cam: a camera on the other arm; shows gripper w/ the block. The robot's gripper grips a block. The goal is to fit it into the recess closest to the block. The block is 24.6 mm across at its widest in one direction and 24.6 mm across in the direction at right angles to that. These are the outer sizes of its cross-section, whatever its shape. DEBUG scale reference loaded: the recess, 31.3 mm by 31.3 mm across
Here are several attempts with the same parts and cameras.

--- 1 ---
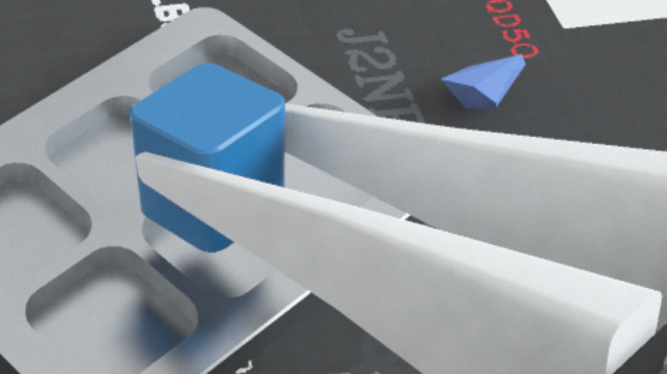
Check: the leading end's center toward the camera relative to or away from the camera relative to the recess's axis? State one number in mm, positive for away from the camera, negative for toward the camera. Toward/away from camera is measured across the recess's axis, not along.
-4
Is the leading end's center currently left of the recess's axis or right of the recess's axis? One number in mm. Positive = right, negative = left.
-3
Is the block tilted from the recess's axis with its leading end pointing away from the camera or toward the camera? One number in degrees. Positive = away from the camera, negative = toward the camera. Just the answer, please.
-8
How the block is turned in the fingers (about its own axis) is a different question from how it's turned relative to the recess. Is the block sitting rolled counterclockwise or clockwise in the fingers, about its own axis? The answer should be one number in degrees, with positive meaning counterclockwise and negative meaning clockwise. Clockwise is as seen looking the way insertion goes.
-1
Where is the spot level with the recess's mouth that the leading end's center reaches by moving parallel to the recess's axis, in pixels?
[206, 243]

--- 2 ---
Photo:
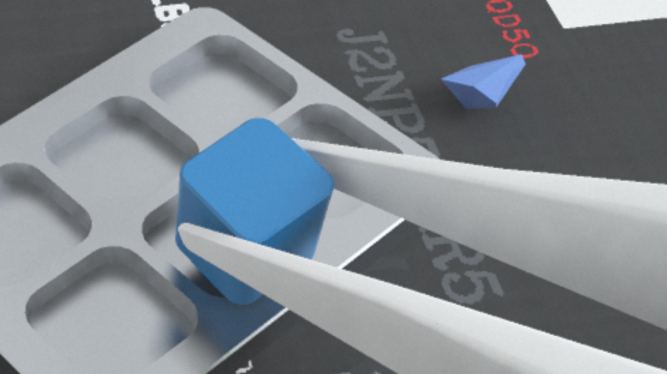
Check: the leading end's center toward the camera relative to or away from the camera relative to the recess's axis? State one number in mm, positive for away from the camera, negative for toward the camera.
-5
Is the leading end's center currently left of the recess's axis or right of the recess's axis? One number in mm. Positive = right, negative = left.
5
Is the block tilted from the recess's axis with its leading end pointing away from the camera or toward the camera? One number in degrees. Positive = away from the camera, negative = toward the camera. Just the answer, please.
8
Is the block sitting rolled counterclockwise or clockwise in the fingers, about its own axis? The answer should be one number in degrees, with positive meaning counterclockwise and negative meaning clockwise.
-11
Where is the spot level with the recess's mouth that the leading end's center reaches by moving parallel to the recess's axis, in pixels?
[243, 251]

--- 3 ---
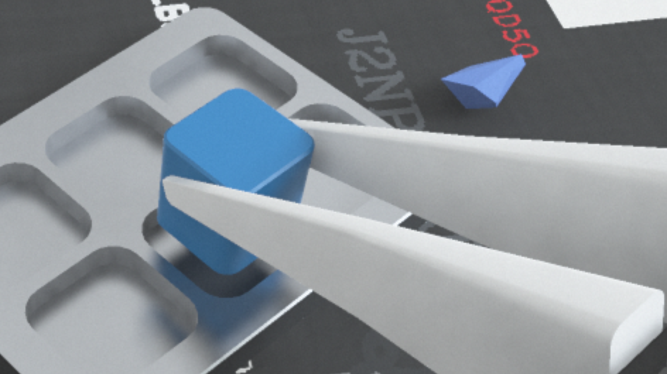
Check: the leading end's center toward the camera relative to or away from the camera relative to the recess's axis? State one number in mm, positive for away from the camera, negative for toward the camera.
0
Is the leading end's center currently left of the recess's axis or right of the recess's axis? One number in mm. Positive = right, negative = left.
0
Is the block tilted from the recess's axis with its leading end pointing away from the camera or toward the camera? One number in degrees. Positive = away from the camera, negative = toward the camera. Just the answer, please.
0
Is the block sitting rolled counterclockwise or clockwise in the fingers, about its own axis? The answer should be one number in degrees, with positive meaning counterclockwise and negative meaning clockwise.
0
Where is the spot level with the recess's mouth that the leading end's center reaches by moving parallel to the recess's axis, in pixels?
[224, 232]

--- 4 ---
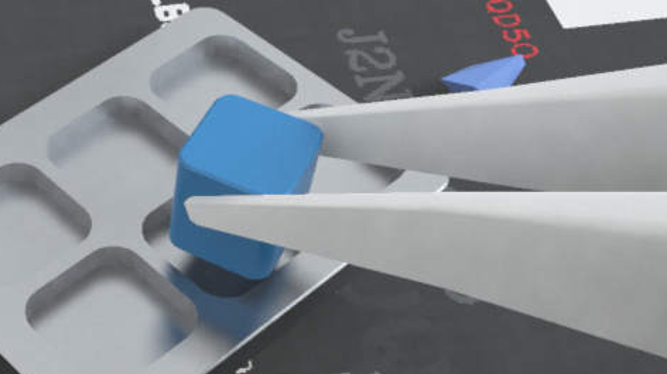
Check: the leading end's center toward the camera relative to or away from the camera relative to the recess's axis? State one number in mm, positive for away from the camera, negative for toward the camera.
-2
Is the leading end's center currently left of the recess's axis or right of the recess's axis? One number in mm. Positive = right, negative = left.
2
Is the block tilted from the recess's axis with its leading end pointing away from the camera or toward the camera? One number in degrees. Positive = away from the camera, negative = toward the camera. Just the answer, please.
0
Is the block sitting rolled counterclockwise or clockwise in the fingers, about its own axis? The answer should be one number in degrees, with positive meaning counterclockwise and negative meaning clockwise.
0
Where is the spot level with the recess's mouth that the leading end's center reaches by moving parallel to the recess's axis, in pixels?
[233, 239]

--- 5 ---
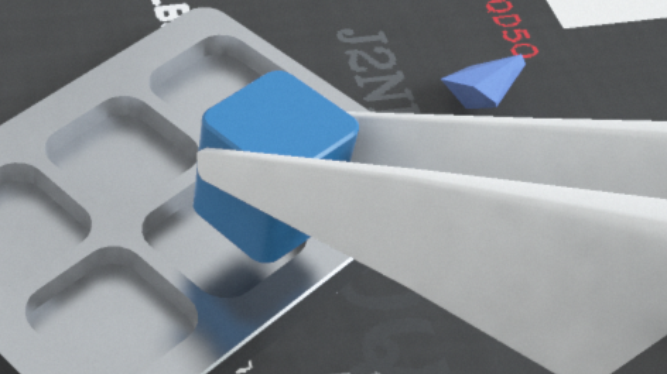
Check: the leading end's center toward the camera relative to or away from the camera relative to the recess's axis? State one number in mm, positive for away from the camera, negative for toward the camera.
-1
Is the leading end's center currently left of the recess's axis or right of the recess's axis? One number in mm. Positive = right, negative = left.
8
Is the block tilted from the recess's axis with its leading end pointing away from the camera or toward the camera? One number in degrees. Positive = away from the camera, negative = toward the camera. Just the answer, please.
-1
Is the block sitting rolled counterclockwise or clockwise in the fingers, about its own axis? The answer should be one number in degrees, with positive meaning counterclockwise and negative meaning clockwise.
2
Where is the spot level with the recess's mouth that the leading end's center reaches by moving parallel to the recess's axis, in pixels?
[257, 242]

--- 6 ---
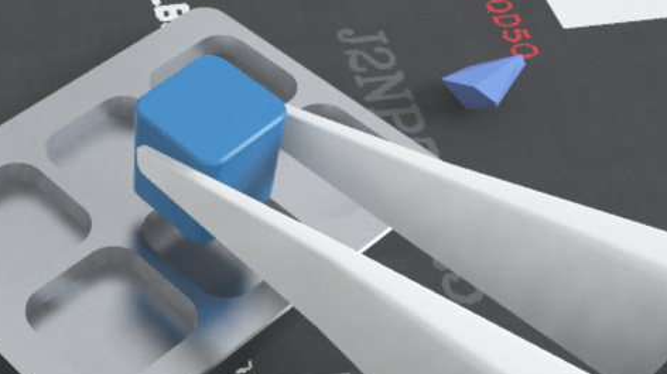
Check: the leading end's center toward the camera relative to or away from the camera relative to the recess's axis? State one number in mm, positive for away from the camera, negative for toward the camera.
5
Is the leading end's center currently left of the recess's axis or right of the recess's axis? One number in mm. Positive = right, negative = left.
-6
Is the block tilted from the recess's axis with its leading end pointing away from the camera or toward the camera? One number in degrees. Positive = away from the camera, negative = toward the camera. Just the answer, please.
3
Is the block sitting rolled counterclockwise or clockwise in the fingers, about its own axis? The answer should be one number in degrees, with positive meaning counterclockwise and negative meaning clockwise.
0
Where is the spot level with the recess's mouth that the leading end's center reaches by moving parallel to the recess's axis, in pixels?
[199, 213]

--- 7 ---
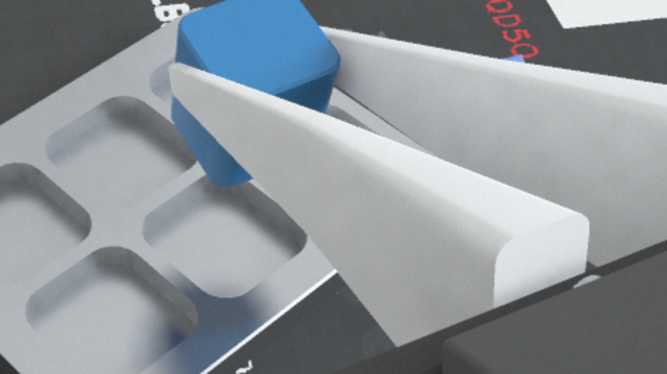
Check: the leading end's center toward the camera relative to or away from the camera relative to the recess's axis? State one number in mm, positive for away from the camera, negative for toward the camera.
3
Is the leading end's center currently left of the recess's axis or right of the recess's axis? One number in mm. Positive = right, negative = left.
0
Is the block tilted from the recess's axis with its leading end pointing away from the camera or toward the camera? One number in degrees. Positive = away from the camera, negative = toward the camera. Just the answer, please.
7
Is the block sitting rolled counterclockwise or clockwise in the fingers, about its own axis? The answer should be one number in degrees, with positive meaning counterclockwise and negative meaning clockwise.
0
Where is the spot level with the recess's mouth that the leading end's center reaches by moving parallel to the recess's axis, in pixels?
[227, 224]

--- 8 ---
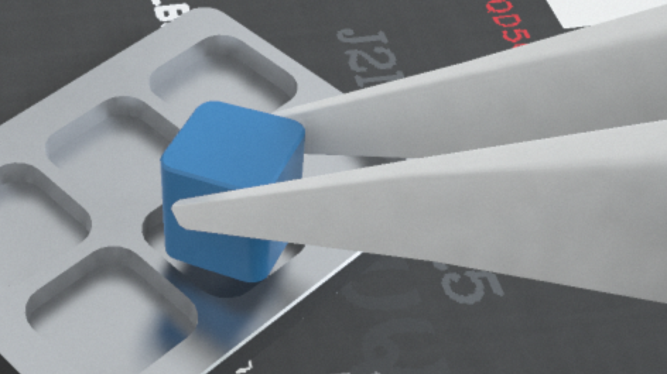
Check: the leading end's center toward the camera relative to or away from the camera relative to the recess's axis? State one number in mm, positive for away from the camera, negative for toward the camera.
-4
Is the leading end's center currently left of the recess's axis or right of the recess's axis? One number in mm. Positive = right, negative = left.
2
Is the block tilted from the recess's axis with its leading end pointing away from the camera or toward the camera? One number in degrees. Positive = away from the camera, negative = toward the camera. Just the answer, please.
-5
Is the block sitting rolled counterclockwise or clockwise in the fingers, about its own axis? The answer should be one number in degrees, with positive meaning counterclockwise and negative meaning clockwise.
0
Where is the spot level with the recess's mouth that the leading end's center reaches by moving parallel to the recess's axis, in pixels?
[230, 247]
